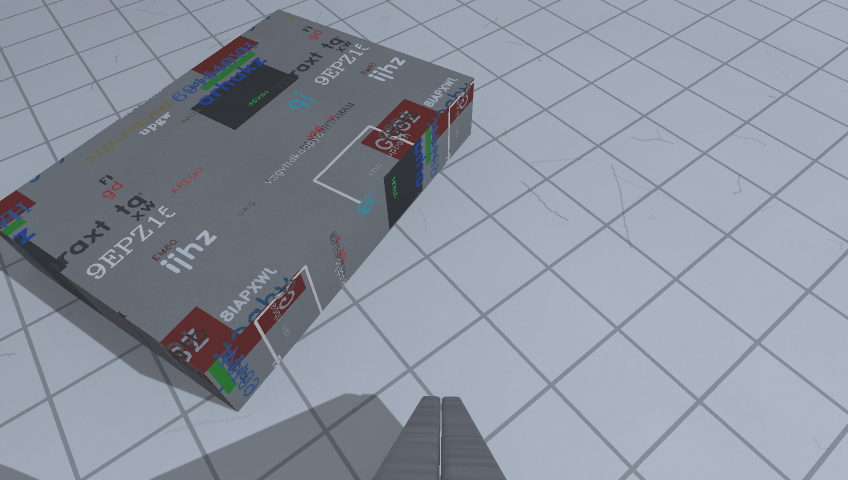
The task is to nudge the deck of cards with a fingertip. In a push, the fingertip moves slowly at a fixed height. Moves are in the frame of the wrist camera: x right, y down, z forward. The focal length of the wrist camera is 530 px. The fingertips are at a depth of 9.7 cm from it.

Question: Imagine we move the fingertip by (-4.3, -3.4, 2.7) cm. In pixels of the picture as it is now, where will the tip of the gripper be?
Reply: (255, 241)

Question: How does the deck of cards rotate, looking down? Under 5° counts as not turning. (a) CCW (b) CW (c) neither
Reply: b

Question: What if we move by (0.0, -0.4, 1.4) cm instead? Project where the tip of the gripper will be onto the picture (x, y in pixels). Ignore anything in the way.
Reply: (438, 384)

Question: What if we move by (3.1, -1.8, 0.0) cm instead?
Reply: (608, 326)

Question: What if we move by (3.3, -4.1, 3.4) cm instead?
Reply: (570, 212)
